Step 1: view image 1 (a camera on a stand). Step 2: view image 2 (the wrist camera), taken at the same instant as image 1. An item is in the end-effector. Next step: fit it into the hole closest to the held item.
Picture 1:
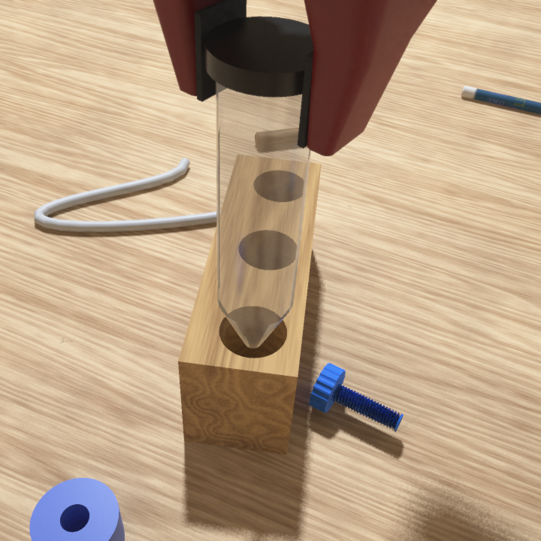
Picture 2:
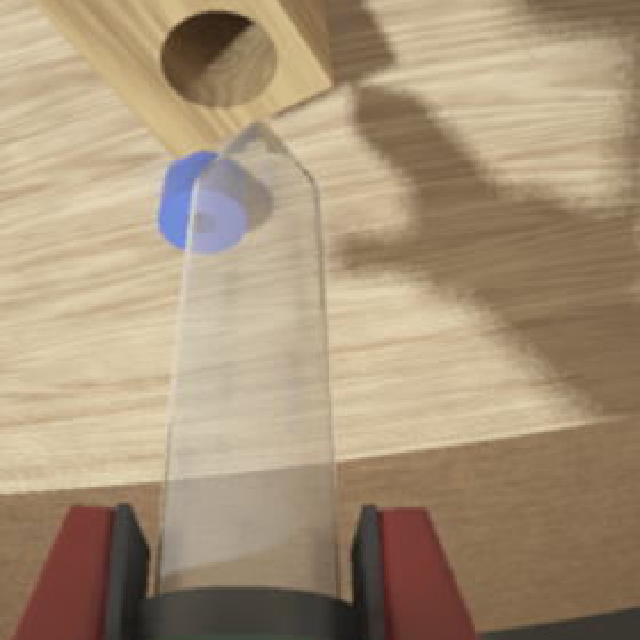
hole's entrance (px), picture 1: [253, 331]
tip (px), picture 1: [253, 341]
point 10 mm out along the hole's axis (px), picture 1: [254, 312]
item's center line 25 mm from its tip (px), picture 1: [255, 288]
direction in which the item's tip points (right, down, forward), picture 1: [-0.05, 0.72, 0.69]
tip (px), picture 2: [257, 133]
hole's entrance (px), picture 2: [218, 61]
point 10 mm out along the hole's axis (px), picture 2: [215, 87]
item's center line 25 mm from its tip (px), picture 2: [255, 216]
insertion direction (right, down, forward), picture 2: [0.00, -0.80, 0.60]
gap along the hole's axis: 10.8 mm
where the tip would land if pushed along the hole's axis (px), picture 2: [258, 103]
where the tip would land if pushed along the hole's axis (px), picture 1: [251, 361]

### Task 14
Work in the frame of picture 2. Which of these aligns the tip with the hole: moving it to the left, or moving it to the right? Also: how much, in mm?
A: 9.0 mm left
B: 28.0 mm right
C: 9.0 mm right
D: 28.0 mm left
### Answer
A

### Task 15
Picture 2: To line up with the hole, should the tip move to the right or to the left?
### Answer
left

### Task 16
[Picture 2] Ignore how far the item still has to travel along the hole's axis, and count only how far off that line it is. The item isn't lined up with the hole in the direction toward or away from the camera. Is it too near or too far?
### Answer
Too far

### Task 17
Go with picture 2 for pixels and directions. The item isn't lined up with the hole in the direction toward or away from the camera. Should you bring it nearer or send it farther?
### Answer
Nearer

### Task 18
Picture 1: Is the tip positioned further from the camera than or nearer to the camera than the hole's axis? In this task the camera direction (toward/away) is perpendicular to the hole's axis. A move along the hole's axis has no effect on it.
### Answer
nearer
